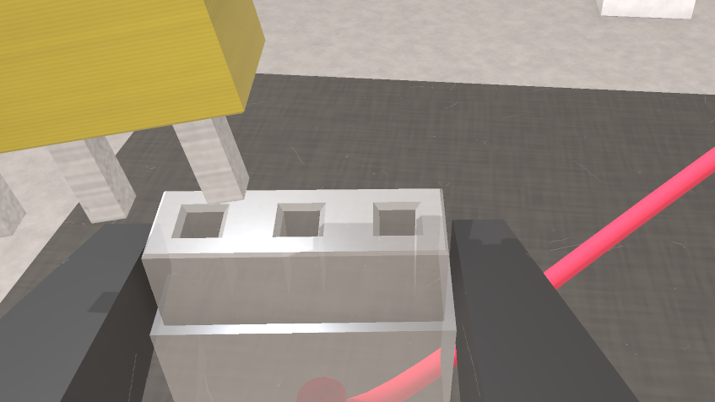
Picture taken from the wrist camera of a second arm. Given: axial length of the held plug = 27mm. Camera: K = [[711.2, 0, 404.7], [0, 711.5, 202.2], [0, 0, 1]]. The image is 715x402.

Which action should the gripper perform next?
Tilt the held plug's rear end 9° right and 7° to the near side, pivoting on its leading end. Shift the held plug 19.1 mm right and 4.6 mm to the far side. Then push it straight in.
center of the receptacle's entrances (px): (299, 219)
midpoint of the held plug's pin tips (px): (114, 209)
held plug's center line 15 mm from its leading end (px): (41, 78)
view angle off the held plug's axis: 59°
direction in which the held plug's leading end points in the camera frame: [0.17, 0.77, 0.61]
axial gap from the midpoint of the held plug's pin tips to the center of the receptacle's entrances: 11.4 mm
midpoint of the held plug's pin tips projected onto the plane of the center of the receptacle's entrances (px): (141, 284)
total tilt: 11°
